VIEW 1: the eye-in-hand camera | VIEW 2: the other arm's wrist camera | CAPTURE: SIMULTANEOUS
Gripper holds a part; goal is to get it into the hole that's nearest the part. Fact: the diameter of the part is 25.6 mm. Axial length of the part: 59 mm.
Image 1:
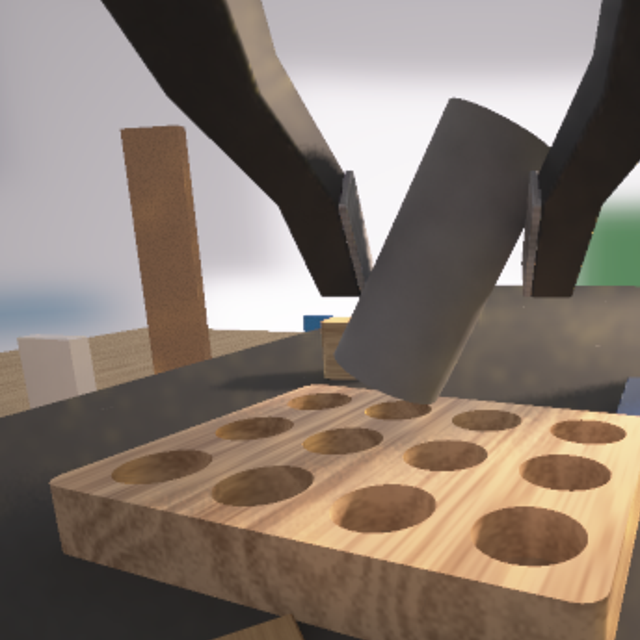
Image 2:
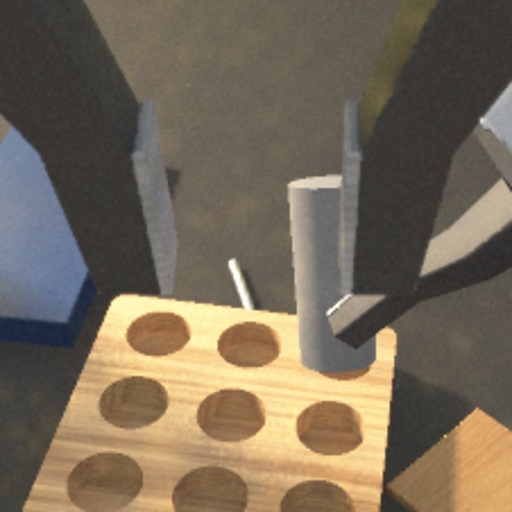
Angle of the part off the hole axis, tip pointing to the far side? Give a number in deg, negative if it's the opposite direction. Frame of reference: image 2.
-25.9

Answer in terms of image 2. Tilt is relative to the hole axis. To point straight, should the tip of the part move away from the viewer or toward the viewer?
away

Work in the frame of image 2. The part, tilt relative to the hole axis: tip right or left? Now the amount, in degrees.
Right, 7.8°

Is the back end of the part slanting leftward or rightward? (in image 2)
It slants leftward.

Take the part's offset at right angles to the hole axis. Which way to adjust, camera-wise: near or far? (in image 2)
Near.

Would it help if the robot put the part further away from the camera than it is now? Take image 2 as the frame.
No
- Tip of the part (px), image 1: (387, 375)
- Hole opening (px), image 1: (383, 506)
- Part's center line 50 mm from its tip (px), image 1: (485, 170)
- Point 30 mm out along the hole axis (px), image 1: (378, 388)
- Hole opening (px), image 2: (330, 427)
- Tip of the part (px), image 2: (338, 359)
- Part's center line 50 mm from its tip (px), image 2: (330, 209)
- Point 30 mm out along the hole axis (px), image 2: (335, 371)
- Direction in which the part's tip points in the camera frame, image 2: [0.06, 0.92, 0.39]
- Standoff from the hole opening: 33.4 mm
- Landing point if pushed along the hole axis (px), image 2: (332, 421)
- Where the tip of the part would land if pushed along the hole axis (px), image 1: (392, 508)

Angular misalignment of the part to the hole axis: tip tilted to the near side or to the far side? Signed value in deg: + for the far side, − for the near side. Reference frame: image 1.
5.7

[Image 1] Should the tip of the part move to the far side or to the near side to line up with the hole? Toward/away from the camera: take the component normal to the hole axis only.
Far side

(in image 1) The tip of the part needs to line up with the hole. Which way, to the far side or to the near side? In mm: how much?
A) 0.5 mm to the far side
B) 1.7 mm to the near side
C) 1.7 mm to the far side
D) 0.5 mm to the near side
C
